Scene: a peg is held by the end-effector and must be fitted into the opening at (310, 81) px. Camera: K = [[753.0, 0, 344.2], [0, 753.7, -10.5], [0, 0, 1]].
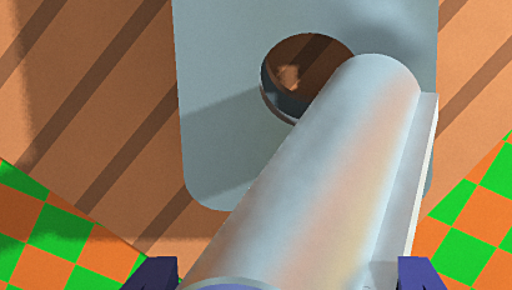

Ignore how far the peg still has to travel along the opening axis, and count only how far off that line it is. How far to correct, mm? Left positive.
15 mm
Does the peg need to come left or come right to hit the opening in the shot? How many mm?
Left, 15 mm
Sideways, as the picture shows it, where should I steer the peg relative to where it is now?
Further left
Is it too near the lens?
Yes
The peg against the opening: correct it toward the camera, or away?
away
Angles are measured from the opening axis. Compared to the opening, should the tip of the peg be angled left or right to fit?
Left.
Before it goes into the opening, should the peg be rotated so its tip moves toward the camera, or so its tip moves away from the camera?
It should be rotated so its tip moves toward the camera.
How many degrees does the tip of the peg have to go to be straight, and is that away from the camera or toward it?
6°, toward the camera
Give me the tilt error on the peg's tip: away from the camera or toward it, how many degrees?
Away from the camera, 6°
